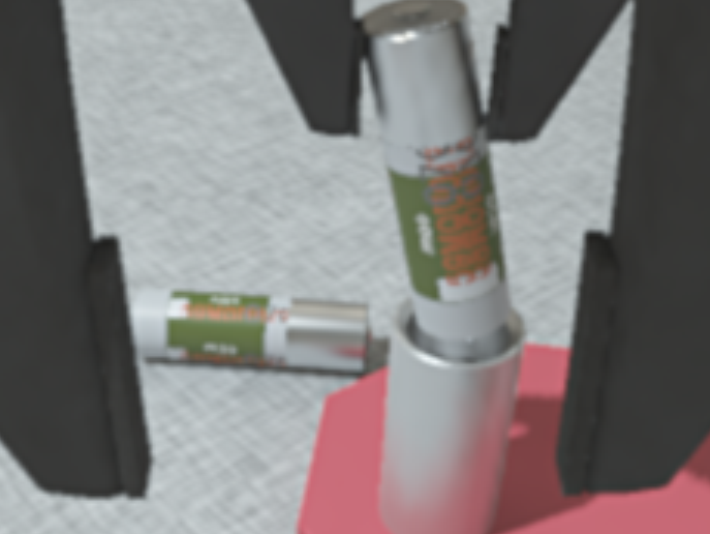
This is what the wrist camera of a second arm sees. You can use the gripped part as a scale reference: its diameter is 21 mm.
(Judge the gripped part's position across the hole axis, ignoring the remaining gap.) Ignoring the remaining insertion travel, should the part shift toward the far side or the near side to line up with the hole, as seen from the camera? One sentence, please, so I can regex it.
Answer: It should shift toward the far side.

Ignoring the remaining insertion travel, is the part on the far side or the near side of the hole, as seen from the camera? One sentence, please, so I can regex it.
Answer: It is on the near side.

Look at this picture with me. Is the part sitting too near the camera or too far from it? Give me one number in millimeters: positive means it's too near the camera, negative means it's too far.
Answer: +2.6 mm

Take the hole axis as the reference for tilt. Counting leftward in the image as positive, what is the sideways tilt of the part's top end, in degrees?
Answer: 13°

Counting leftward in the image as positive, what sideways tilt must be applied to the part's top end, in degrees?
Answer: -13°
